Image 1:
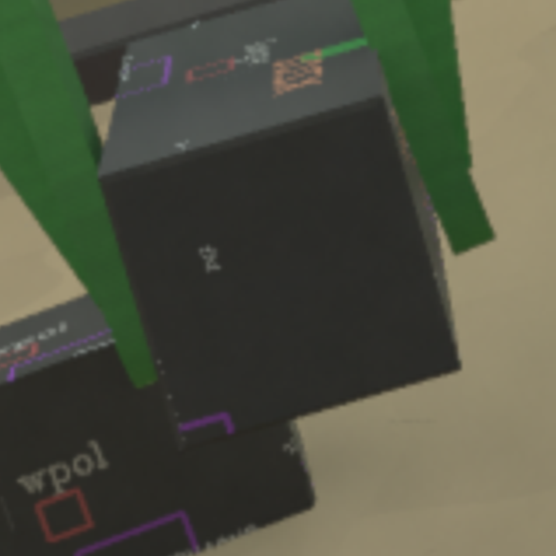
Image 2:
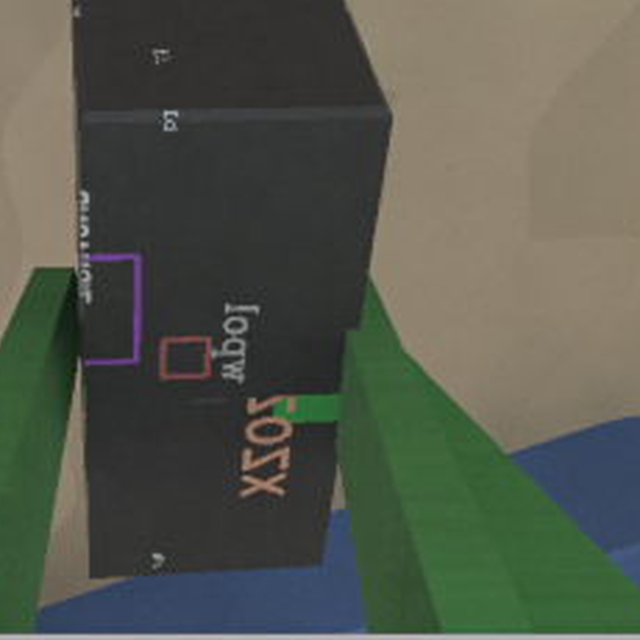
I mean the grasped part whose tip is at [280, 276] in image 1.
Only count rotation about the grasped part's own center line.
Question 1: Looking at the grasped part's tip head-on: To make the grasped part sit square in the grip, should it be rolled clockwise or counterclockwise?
counterclockwise
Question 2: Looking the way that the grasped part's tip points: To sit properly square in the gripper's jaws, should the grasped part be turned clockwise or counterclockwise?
clockwise
